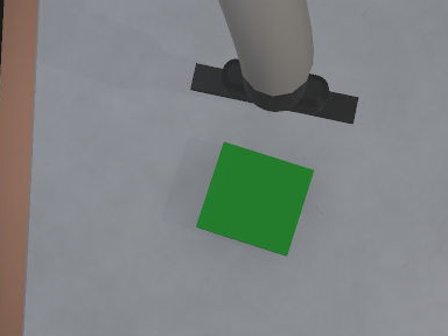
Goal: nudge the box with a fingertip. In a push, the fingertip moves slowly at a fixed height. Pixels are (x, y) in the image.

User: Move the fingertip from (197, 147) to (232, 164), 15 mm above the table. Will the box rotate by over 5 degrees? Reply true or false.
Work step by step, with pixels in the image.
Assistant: In the image, it goes mostly right.
The center of mass is at (255, 199).
The push's line passes above the center of mass.
Pushing right, above the center of mass, turns it clockwise.
Answer: true
